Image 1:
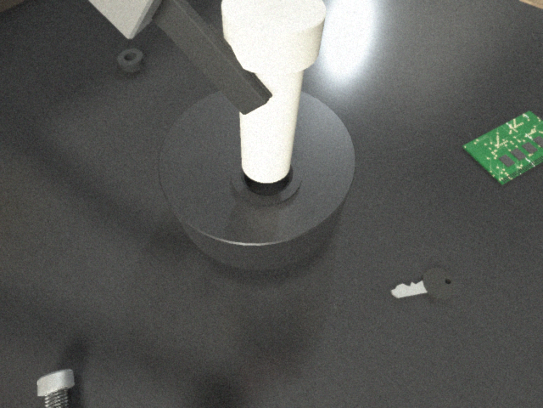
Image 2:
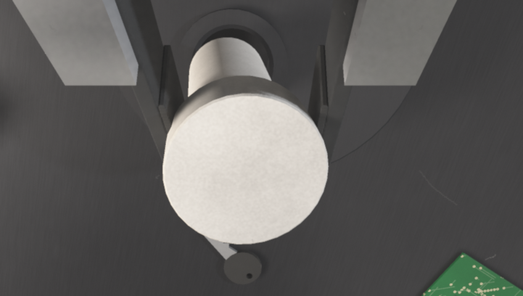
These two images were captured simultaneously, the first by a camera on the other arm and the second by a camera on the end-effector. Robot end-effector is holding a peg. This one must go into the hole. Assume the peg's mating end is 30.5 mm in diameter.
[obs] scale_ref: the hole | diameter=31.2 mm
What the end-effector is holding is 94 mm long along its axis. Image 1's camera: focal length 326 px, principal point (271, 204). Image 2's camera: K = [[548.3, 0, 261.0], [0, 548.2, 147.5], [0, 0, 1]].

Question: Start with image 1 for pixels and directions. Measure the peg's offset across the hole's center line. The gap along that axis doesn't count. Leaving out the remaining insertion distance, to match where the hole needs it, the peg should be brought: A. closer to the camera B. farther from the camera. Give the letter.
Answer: B
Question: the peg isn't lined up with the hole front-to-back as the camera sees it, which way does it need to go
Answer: back, away from the camera
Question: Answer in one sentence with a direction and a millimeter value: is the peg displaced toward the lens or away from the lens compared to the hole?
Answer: It is displaced 1.7 mm toward the lens.
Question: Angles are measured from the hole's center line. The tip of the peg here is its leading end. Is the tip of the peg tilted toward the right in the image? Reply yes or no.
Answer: no
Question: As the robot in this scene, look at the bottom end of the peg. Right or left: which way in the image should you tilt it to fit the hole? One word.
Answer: right
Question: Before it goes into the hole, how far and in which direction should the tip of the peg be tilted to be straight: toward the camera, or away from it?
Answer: 5° away from the camera
